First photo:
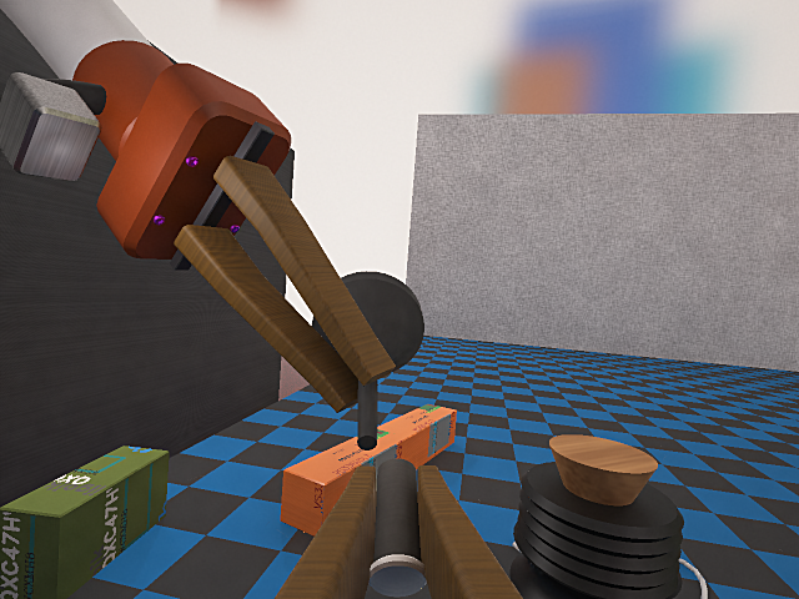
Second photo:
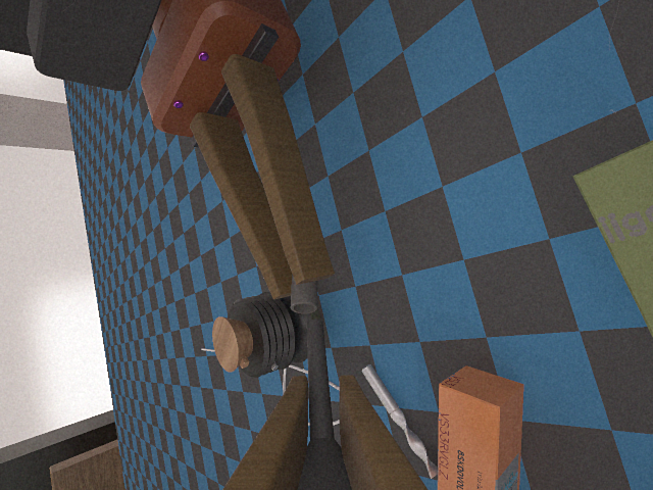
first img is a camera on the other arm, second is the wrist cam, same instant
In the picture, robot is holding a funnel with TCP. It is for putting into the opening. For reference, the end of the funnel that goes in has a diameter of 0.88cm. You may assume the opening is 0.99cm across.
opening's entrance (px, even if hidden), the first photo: (396, 471)
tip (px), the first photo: (367, 443)
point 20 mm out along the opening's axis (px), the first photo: (396, 427)
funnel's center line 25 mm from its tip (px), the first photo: (367, 398)
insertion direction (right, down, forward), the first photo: [0.01, 0.48, -0.88]
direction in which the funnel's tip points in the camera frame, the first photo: [0.05, 0.44, -0.90]
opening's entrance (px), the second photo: (304, 308)
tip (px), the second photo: (314, 322)
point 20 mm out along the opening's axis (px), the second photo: (303, 350)
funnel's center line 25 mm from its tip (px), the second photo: (318, 382)
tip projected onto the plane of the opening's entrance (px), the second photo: (314, 299)
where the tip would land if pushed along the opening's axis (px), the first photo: (365, 467)
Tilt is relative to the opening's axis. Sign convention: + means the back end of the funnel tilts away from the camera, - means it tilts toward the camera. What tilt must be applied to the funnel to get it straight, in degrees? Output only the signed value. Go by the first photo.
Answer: -3
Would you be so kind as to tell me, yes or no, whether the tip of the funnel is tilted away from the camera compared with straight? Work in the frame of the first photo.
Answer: No
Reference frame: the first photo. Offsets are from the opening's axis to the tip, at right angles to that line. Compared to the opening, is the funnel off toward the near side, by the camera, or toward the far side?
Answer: Toward the near side, 1.2 mm.
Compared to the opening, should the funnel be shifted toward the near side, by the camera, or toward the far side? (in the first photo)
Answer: Toward the far side, 1.2 mm.
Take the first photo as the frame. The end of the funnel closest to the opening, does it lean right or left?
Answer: It leans right.
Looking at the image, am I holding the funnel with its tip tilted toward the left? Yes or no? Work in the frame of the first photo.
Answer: No
